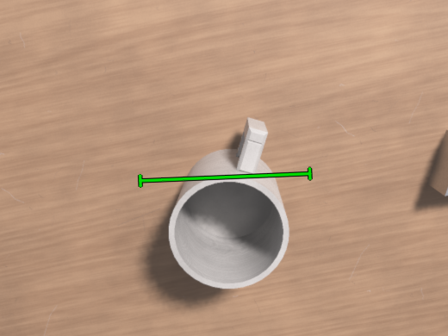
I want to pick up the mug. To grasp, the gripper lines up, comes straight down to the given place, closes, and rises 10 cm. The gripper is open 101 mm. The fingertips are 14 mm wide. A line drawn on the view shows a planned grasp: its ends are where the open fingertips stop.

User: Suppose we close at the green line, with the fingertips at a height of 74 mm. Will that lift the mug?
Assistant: No.
